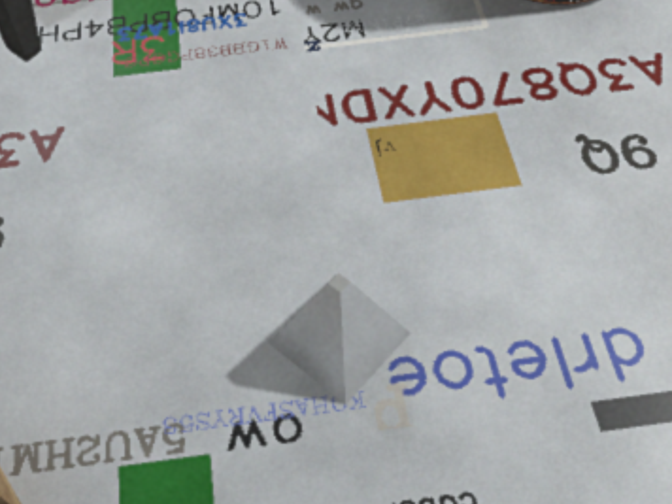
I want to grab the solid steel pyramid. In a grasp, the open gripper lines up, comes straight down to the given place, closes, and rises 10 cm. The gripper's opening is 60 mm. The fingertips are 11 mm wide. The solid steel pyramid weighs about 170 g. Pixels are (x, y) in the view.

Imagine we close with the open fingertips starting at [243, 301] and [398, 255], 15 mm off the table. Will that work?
No.
